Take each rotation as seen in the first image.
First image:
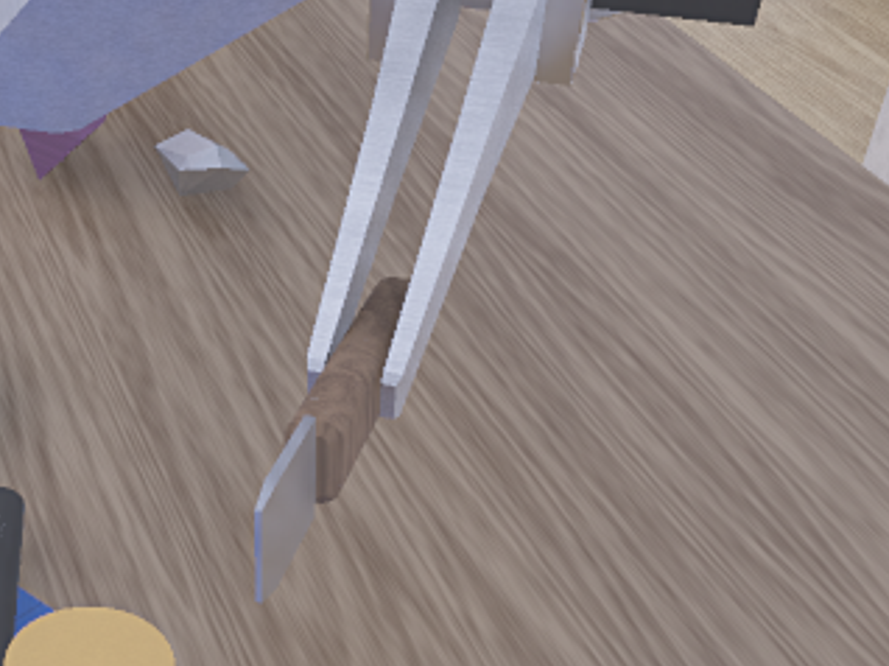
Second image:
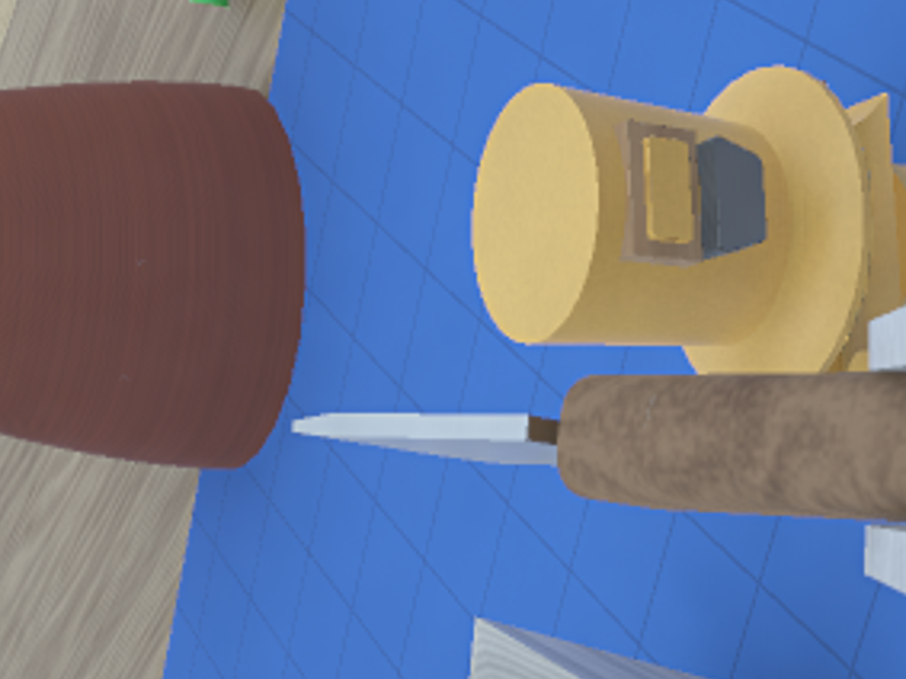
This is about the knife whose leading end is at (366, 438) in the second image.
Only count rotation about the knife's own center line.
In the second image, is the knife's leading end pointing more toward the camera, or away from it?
Away
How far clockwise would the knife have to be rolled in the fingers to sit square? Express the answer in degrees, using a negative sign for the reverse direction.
7
